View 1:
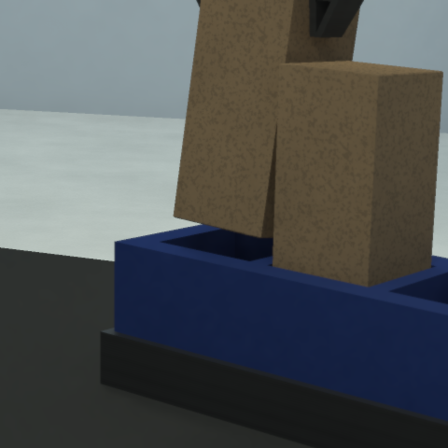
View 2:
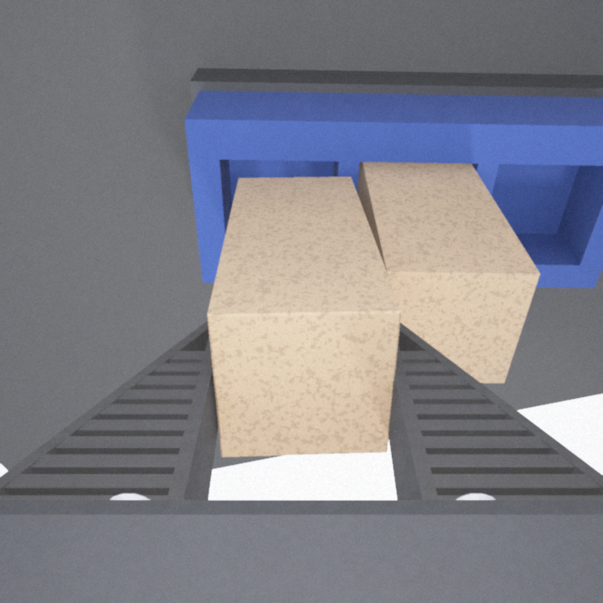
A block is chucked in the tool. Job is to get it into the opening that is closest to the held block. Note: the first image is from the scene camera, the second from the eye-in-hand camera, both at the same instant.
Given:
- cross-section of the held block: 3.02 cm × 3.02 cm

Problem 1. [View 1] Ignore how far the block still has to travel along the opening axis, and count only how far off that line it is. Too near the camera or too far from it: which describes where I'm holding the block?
Too near the camera.
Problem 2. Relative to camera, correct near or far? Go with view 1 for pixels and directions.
Far
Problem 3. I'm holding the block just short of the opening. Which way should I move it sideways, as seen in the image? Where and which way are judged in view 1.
Left.
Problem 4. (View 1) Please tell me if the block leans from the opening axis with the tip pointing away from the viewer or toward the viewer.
toward
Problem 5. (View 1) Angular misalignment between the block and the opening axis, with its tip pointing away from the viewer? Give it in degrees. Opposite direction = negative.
-4
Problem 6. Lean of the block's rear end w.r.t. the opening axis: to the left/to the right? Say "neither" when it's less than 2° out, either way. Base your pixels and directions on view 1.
right
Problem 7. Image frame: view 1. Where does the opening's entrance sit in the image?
[242, 242]
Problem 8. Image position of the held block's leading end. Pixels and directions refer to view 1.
[251, 226]
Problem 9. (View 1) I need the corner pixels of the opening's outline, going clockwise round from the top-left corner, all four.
[158, 241], [235, 226], [323, 243], [249, 261]
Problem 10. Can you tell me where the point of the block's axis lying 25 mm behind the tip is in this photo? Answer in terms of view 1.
[263, 137]
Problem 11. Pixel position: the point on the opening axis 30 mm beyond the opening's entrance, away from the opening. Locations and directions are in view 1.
[245, 136]
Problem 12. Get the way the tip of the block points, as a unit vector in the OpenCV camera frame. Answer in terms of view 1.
[-0.16, 0.98, 0.13]
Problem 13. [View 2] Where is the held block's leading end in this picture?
[295, 229]
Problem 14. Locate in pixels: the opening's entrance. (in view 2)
[279, 213]
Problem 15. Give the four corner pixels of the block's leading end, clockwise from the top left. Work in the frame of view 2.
[238, 177], [350, 176], [346, 276], [244, 277]
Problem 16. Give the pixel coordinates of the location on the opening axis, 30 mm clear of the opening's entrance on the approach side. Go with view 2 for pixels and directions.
[275, 271]
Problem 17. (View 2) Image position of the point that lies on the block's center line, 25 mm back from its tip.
[297, 268]
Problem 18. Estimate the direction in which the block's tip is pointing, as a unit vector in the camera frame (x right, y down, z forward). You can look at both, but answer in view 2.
[-0.03, -0.48, 0.87]
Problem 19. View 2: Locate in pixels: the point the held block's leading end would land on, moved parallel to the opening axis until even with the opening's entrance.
[295, 219]
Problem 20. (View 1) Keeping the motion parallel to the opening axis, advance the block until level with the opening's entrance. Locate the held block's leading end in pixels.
[250, 246]
